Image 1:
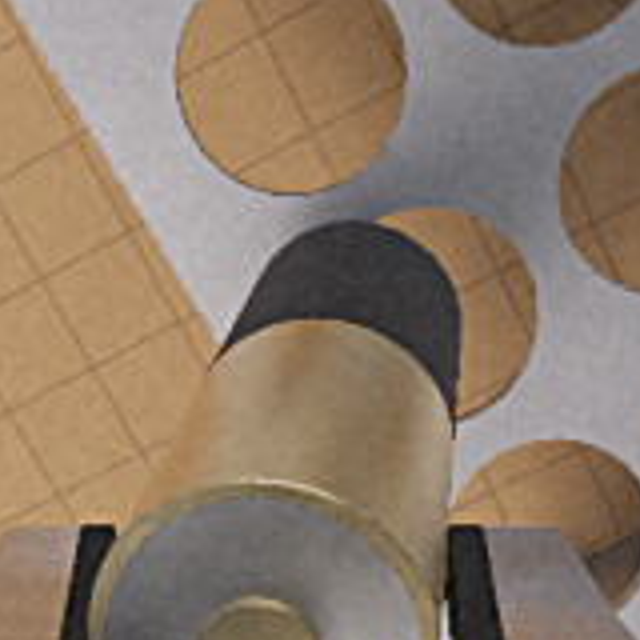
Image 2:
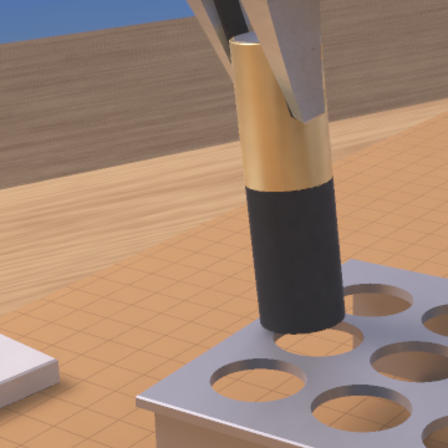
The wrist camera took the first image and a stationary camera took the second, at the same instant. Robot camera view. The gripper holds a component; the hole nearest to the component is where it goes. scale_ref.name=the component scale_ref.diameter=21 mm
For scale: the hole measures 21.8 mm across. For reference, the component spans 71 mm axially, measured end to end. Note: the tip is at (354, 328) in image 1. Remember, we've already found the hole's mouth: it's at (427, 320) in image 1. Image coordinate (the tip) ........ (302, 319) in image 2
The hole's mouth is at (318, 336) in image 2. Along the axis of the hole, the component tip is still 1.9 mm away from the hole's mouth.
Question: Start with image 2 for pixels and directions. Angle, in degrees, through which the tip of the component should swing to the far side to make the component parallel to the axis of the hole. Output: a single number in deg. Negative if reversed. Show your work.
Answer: Tip at (302, 319)
50 mm back along its center line: (282, 119)
If it were straight, that would be at (300, 121)
The difference has a component of 2.7 px to the far side
At about 1.13 px/mm, that's 2.7 / 1.13 = 2.4 mm
Its tail end leans asin(2.4 / 50) = 3° that way, so its tip points to the near side
So: 3
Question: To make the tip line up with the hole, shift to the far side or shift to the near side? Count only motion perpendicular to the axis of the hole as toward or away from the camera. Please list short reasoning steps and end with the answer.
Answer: Image 2: tip at (302, 319), hole at (318, 336)
Image 1: tip at (354, 328), hole at (427, 320)
Let g be the gap along the axis, d the offset away from image 2's camera, and s the offset to the right in image 2
s ≈ -3.7 mm
In image 2 it looks 4.3 mm out along the axis: 0.91 g + 0.42 d = 4.3
In image 1 it looks -7.1 mm across the axis (right is positive): -0.75 d + 0.66 s = -7.1
Solving: g = 1.9 mm, d = 6.2 mm
So: near side
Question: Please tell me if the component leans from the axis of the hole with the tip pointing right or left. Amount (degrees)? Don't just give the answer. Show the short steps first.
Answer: Tip at (302, 319)
50 mm back along its center line: (282, 119)
If it were straight, that would be at (300, 121)
The difference has a component of 17.3 px left
At about 4.3 px/mm, that's 17.3 / 4.3 = 4.0 mm
Its tail end leans asin(4.0 / 50) = 5° that way, so its tip points right
So: right, 5 degrees
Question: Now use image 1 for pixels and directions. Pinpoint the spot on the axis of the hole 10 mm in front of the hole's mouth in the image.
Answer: (432, 344)
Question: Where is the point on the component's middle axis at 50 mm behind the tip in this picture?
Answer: (298, 520)
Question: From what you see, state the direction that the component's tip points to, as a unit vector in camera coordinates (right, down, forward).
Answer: [0.12, -0.43, 0.89]
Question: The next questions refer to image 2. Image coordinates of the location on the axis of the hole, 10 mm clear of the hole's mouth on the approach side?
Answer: (318, 298)
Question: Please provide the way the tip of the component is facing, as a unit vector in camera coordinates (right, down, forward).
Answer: [0.10, 0.95, 0.29]
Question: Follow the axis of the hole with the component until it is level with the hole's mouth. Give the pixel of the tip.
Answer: (302, 326)
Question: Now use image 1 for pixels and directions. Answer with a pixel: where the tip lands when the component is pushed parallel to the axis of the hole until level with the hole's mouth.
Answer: (354, 323)
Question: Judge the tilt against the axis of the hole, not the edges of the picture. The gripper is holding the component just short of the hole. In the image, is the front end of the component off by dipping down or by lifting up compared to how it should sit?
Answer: up
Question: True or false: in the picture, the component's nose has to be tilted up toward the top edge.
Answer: False
